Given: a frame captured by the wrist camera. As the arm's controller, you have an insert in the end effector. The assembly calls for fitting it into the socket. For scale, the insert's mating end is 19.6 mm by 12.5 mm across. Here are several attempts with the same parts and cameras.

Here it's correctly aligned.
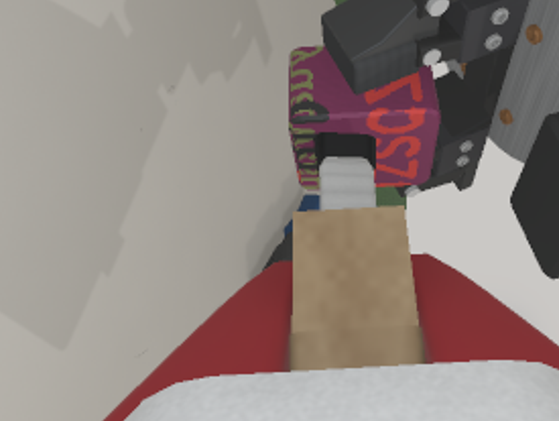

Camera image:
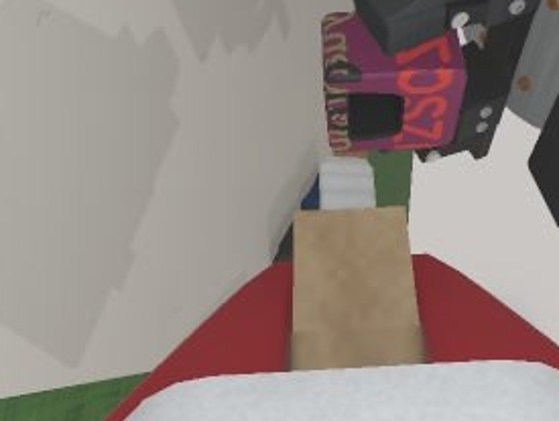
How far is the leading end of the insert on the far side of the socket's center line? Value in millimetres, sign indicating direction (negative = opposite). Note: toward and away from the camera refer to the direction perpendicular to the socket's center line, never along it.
-1
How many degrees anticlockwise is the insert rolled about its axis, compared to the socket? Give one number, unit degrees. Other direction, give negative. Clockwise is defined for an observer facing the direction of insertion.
-1
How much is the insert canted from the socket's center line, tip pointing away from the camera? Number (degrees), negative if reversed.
+1
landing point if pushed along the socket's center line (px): (342, 117)
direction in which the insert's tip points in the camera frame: [-0.05, -0.81, 0.58]

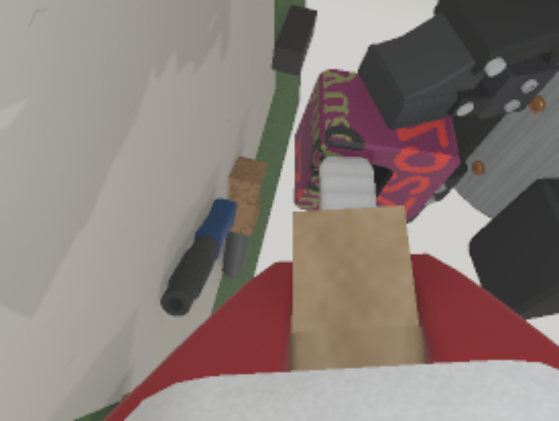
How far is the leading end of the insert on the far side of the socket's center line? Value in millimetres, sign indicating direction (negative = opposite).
-6
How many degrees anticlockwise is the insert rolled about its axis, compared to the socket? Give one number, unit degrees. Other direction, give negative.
+19
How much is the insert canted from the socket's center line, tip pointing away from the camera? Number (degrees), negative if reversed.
0
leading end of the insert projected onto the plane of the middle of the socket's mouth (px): (346, 173)
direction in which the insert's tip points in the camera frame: [-0.05, -0.81, 0.58]

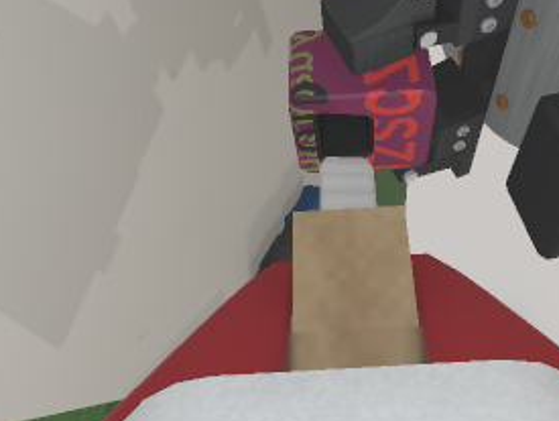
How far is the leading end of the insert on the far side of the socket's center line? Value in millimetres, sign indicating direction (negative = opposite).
0
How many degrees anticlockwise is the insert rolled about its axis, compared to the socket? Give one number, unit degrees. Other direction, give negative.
0
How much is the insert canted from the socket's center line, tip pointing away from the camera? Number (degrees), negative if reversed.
0
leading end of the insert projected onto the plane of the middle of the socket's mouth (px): (344, 138)
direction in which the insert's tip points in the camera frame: [-0.05, -0.81, 0.58]

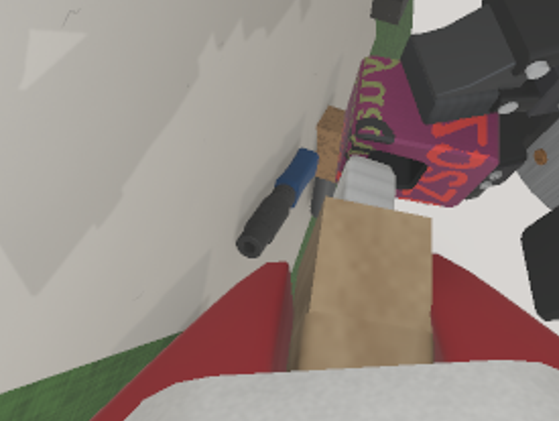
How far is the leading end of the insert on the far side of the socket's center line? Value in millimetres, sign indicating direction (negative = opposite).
-2
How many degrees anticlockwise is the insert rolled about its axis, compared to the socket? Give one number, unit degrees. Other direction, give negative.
-3
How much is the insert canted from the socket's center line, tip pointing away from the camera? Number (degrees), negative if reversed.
+11
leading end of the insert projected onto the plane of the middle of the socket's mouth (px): (365, 166)
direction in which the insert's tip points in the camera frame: [0.10, -0.77, 0.63]

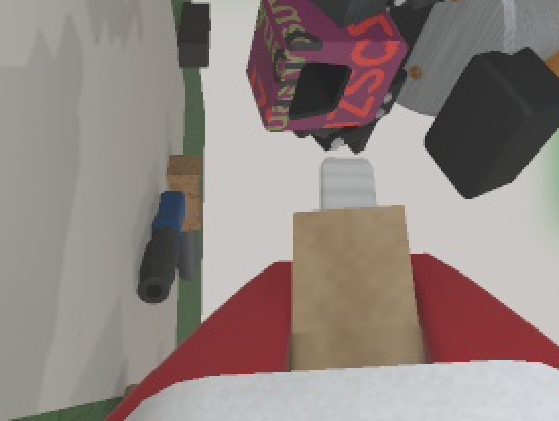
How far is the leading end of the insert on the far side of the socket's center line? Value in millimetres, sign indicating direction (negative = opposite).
+1
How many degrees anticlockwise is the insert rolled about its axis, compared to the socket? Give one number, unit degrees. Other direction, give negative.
+20
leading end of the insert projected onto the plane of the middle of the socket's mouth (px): (314, 95)
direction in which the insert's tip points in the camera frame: [-0.05, -0.81, 0.58]

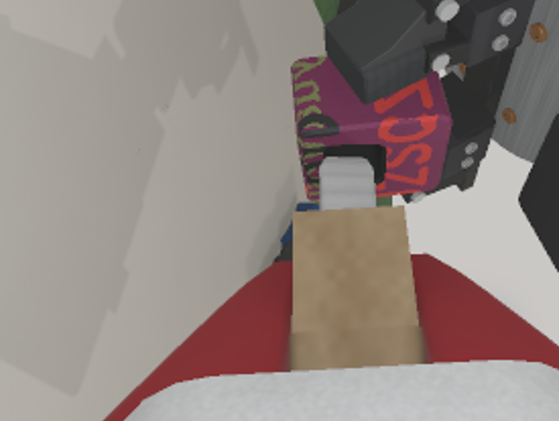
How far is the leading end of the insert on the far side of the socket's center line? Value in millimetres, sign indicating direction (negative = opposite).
+1
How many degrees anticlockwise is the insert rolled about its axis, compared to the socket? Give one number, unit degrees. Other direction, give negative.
0
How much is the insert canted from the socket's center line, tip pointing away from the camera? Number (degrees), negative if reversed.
0
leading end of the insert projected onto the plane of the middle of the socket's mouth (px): (346, 172)
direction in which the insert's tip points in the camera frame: [-0.05, -0.81, 0.58]

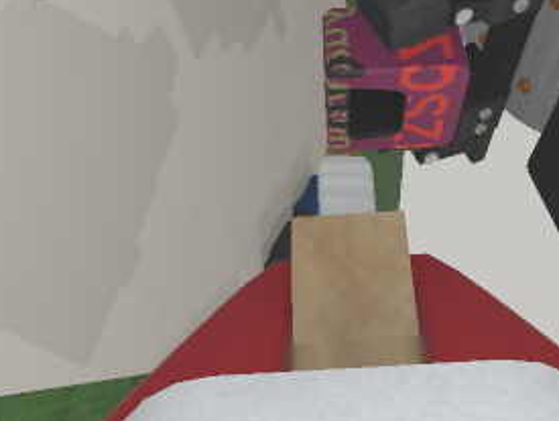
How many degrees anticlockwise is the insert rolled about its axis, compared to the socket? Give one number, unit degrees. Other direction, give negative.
+2
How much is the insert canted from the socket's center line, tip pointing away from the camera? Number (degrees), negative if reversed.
-4
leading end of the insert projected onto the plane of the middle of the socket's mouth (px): (342, 116)
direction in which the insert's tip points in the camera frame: [-0.06, -0.85, 0.53]
